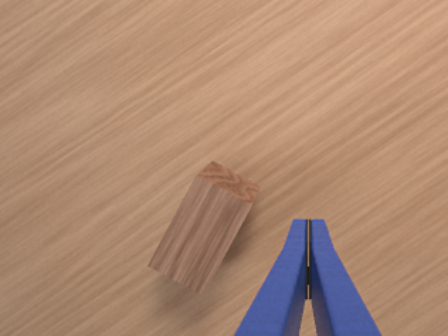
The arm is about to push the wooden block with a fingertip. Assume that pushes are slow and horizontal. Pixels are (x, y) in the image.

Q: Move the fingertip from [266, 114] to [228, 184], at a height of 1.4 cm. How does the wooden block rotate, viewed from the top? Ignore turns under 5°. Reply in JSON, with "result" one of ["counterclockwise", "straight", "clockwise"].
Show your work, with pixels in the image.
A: In the image, it goes mostly down.
The center of mass is at [208, 223].
The push's line passes through the center of mass.
Pushing down, through the center of mass, slides it with almost no turn.
Answer: {"result": "straight"}
